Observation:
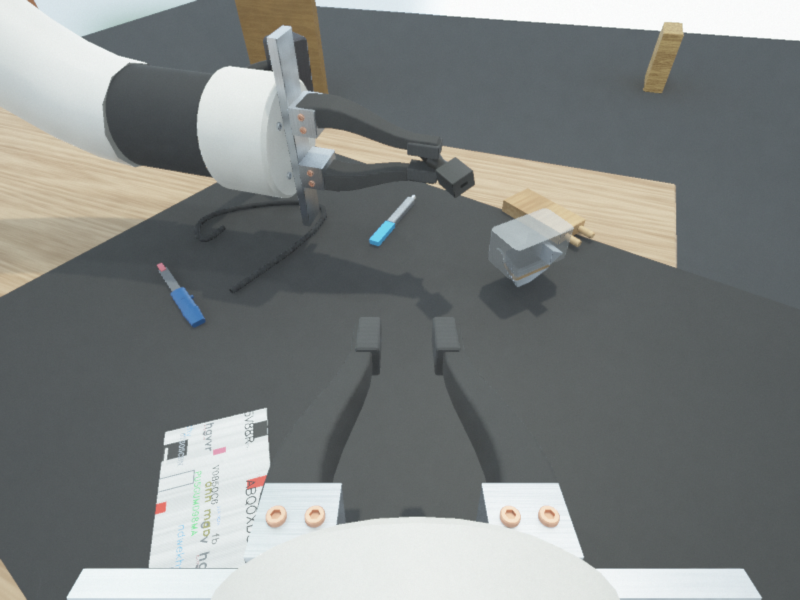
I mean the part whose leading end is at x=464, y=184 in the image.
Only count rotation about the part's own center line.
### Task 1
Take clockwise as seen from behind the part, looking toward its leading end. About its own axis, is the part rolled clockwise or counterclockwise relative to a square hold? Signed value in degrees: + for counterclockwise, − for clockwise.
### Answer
-18.0
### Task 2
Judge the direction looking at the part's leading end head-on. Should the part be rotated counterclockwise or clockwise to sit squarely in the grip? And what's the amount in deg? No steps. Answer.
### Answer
18.0° clockwise
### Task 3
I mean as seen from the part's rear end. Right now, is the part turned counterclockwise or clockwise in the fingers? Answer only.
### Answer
clockwise
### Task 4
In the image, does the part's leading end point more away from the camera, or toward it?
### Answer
toward
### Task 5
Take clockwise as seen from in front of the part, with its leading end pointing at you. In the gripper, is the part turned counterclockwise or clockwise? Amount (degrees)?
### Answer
18.0° counterclockwise
